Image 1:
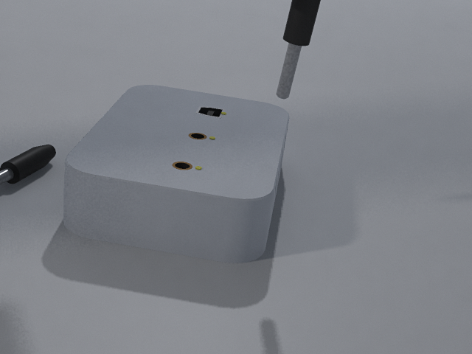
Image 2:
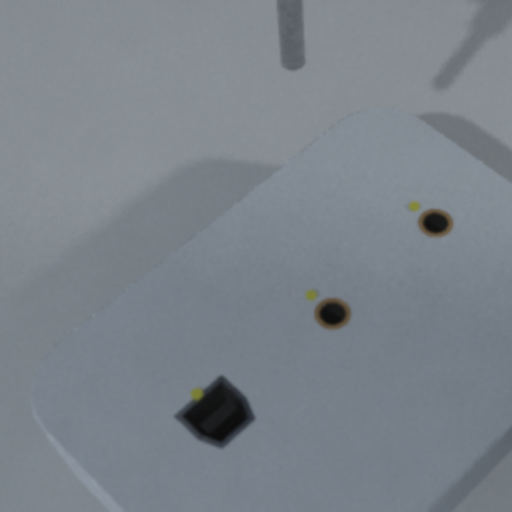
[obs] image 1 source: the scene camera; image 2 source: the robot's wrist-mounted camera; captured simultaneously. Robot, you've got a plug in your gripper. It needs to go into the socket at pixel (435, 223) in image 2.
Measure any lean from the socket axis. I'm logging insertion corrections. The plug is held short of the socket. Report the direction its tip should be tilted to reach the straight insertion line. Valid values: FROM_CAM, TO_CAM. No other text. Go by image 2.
FROM_CAM
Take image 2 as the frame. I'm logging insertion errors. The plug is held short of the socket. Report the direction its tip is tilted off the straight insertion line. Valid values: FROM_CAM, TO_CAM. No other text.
TO_CAM
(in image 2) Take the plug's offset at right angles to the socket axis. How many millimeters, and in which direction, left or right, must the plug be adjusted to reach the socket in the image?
25.7 mm, right
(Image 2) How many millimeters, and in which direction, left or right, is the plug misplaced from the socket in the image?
25.7 mm, left
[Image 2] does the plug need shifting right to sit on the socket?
yes
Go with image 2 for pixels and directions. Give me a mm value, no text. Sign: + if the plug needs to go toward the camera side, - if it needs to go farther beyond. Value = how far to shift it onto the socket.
11.4
